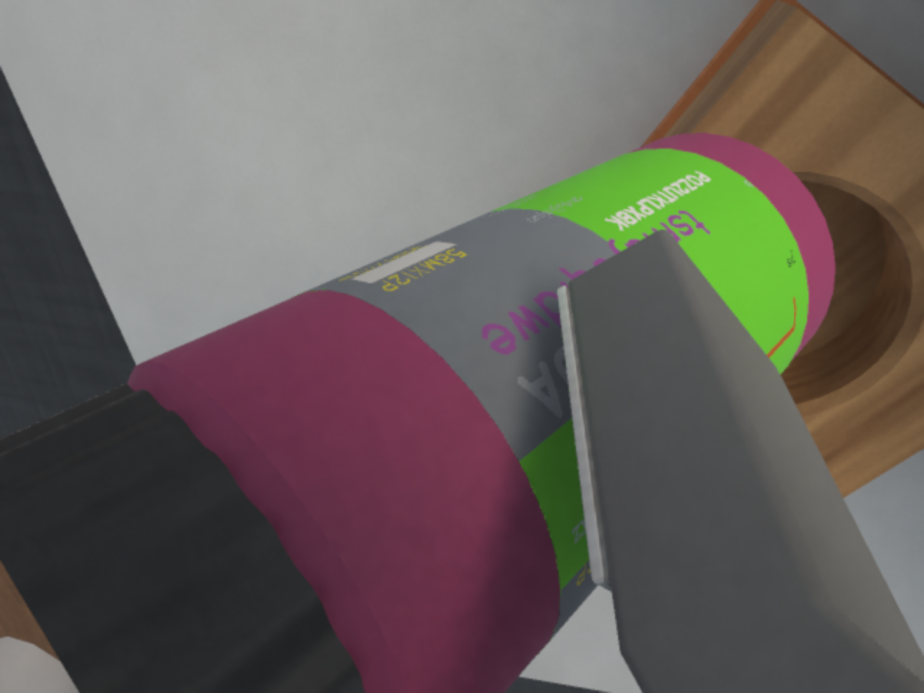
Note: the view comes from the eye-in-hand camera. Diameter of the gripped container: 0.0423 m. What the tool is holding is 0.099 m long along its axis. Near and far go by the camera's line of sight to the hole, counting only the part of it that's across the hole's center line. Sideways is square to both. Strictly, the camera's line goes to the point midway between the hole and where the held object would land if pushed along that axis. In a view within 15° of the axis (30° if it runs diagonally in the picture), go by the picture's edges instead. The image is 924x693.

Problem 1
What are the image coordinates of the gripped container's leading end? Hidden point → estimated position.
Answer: [700, 260]
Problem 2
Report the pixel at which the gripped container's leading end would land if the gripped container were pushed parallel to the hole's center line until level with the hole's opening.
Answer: [697, 234]
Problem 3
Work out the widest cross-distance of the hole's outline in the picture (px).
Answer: 283 px
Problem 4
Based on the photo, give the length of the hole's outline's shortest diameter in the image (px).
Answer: 227 px
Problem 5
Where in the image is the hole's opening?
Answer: [765, 309]
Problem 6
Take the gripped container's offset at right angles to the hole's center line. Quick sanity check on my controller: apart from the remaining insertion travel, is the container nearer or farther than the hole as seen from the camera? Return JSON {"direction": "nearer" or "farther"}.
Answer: {"direction": "nearer"}
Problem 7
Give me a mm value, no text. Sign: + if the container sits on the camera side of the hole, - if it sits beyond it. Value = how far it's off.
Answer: 18.0
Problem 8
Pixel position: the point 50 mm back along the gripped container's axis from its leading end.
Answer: [511, 396]
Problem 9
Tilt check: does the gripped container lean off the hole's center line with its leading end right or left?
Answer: Right
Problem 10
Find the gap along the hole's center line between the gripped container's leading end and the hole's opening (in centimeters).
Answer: 1.21 cm
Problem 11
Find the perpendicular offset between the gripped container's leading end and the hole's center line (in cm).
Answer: 2.00 cm
